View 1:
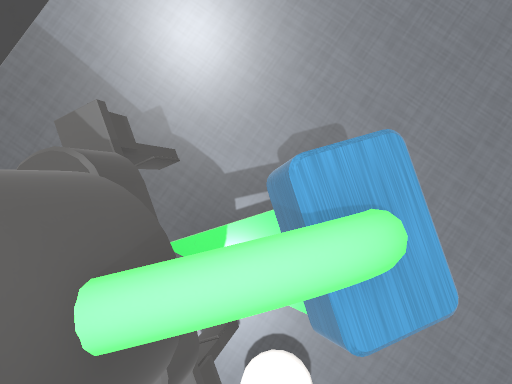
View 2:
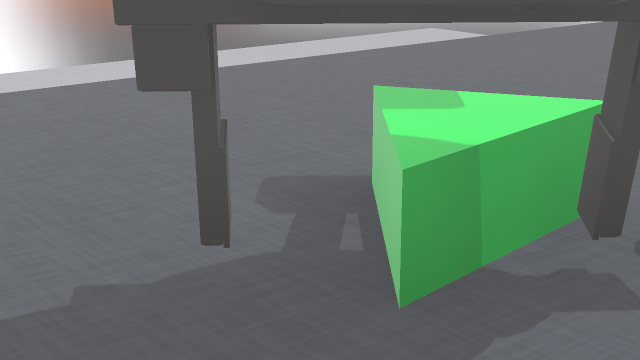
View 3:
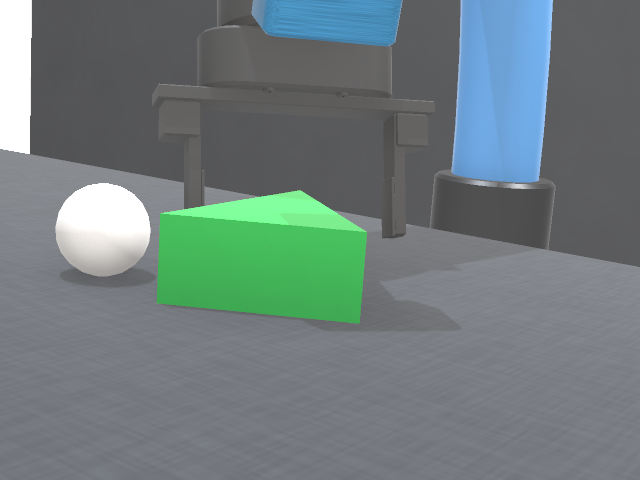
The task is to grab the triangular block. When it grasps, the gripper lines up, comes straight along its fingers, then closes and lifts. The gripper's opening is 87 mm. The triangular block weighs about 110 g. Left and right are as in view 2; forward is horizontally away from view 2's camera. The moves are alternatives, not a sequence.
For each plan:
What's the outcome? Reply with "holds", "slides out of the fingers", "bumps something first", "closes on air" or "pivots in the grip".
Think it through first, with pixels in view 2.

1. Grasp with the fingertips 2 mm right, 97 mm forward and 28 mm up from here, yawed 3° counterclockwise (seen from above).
Open fingertips: (261, 57) and (517, 53)
Their height above the table: 43 mm
Way in: clear.
Between the pads: nothing. They close 28 mm to the side of it.
Answer: closes on air

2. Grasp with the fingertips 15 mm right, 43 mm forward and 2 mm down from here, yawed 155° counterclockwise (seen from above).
Open fingertips: (308, 171) and (603, 202)
Their height above the table: 13 mm
Way in: clear.
The fingers overlap it by 23 mm from their tips.
Width at the pads: 55 mm
Once gripped, the pads press on it about 20° from head-on.
Weight: about 110 g
Center of mass: (462, 169)
The pads can hold that.
Answer: holds

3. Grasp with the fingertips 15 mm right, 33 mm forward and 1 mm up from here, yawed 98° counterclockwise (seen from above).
Open fingertips: (410, 149) and (514, 239)
Their height above the table: 15 mm
Way in: a finger hits the triangular block at (445, 94).
Answer: bumps something first

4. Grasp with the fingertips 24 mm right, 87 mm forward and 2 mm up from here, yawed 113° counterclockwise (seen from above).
Open fingertips: (392, 113) and (541, 169)
Their height above the table: 17 mm
Way in: a finger hits the triangular block at (577, 108).
Answer: bumps something first
